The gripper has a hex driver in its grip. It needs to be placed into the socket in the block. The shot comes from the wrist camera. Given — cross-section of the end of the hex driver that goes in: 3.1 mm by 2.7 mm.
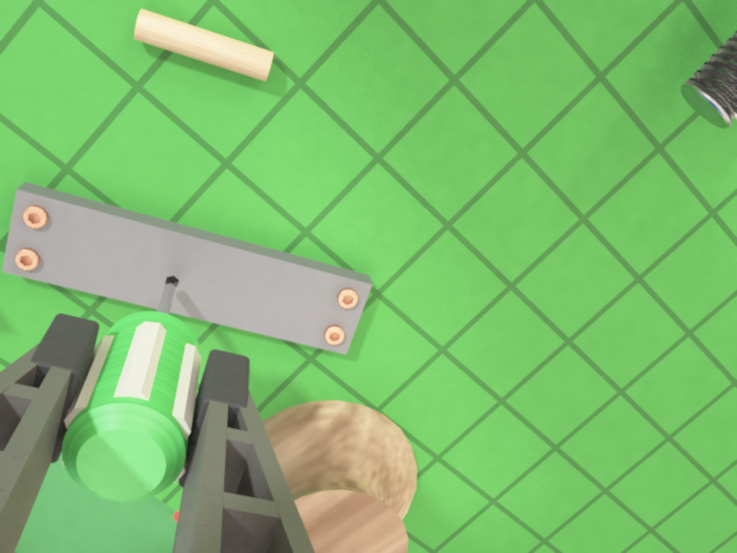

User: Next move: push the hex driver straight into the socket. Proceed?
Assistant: Yes. It's lined up and straight, so slide it straight in.
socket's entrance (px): [172, 281]
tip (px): [169, 288]
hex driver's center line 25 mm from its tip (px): [157, 332]
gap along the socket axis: 4.1 mm
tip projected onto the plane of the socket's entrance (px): [171, 281]
